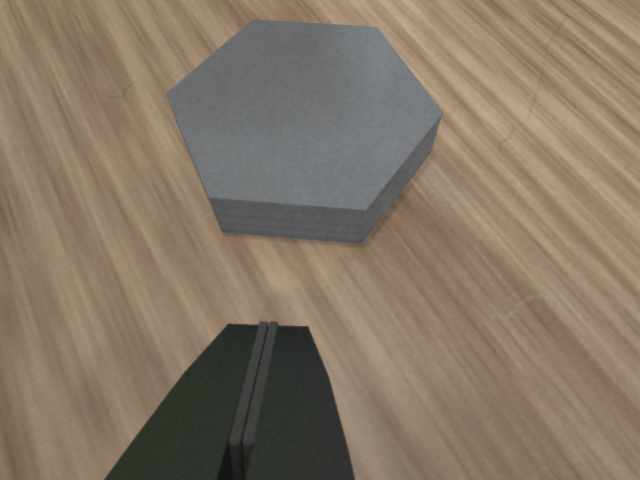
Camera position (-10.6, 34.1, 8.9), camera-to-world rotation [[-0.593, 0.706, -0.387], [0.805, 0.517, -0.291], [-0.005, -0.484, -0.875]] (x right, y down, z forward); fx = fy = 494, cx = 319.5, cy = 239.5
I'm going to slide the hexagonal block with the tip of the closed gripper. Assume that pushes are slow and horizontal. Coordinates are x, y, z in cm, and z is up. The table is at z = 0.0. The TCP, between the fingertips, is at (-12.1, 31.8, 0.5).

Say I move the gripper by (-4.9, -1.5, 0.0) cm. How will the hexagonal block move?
It slides, and turns counterclockwise by about 25° (seen from above).

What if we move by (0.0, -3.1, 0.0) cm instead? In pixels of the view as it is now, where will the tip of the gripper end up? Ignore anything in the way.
(144, 251)

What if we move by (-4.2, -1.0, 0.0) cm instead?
(358, 159)

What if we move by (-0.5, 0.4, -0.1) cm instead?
(308, 335)
